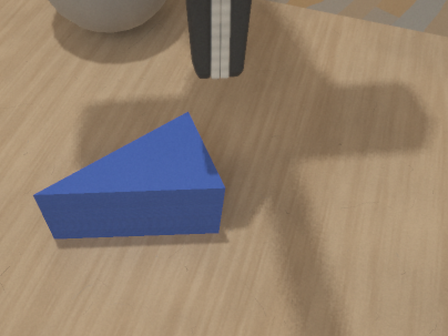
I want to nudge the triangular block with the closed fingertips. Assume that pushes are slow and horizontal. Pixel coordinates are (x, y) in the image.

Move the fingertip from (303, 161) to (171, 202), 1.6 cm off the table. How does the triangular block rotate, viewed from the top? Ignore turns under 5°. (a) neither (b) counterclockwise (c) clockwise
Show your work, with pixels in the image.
In the image, it goes mostly left.
The center of mass is at (152, 187).
The push's line passes below the center of mass.
Pushing left, below the center of mass, turns it clockwise.
Answer: c
